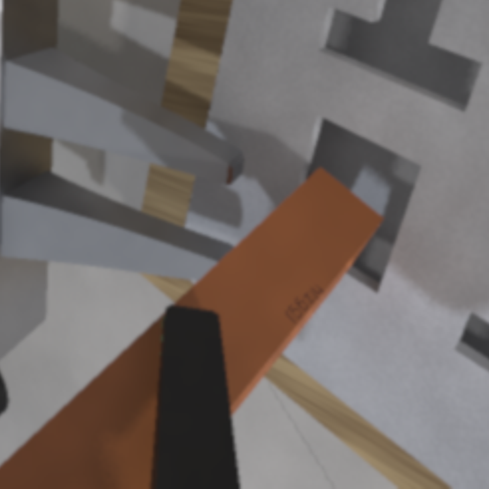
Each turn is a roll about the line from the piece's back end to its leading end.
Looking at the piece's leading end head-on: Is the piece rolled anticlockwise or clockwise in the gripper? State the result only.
Anticlockwise

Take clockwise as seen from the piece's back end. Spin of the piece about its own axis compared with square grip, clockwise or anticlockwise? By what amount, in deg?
14 degrees clockwise
